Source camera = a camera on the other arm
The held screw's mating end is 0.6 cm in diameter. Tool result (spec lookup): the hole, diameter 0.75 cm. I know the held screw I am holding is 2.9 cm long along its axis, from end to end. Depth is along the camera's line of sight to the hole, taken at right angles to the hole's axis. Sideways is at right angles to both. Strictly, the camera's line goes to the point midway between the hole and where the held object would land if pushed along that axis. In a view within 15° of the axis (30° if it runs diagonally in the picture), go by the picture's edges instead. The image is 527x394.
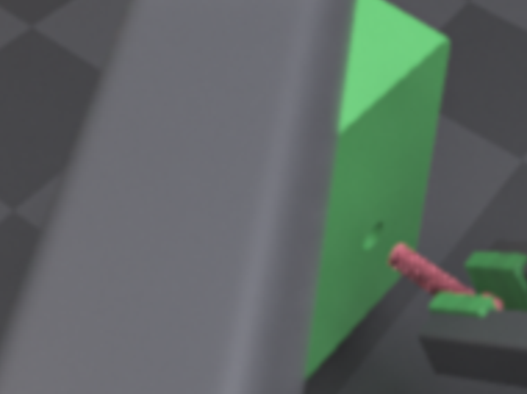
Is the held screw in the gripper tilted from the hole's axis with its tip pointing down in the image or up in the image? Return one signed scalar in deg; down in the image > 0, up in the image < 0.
0
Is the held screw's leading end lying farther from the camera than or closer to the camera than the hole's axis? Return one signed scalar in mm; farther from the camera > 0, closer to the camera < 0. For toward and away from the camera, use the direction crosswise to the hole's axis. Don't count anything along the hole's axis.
+2.4
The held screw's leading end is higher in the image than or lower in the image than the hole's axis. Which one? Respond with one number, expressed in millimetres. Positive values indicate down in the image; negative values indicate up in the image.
+0.6
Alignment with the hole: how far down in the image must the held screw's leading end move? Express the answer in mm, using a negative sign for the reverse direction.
-0.6
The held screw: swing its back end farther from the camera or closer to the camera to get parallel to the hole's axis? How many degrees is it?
Unclear from this view: somewhere between 11 degrees closer and 17 degrees farther. I'd look again from closer, or from another side.
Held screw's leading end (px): (395, 254)
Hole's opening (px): (373, 235)
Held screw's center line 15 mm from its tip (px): (444, 288)
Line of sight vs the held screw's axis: 72 degrees
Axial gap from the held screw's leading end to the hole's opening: 6.5 mm
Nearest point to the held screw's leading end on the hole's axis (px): (394, 250)
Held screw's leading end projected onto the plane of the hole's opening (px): (374, 239)
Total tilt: 0 degrees
